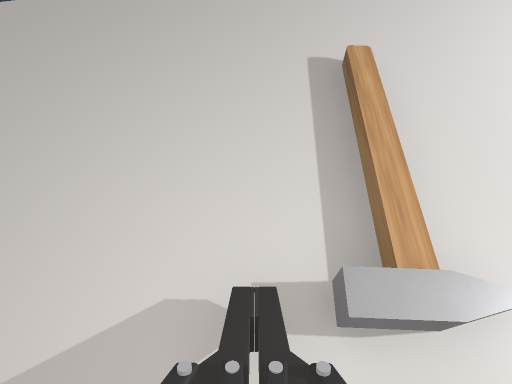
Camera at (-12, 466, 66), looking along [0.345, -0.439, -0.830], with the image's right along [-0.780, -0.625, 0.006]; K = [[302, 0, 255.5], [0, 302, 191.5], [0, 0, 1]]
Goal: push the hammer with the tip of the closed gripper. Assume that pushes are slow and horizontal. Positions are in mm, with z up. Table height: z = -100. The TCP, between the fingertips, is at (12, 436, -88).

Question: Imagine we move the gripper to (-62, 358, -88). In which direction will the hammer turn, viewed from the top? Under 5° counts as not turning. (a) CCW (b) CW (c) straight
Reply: a

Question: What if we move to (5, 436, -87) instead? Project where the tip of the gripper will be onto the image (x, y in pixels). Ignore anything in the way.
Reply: (265, 311)

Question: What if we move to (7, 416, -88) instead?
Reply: (286, 277)

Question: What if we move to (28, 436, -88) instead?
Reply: (229, 282)

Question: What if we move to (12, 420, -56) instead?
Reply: (277, 254)

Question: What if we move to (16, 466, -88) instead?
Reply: (205, 350)

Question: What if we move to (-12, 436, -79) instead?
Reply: (296, 332)
